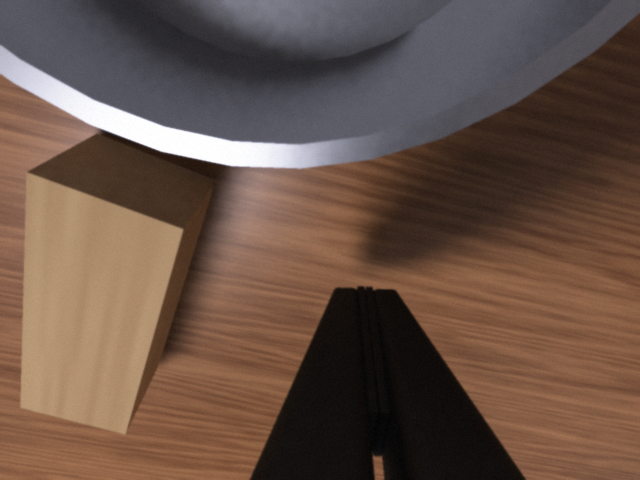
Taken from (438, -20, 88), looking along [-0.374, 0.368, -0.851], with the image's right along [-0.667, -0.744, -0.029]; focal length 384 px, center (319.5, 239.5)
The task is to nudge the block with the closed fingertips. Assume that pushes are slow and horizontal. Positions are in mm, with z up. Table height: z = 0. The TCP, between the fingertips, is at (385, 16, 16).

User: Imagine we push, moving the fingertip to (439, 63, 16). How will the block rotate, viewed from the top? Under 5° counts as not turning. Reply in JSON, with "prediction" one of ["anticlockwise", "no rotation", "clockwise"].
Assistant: {"prediction": "anticlockwise"}
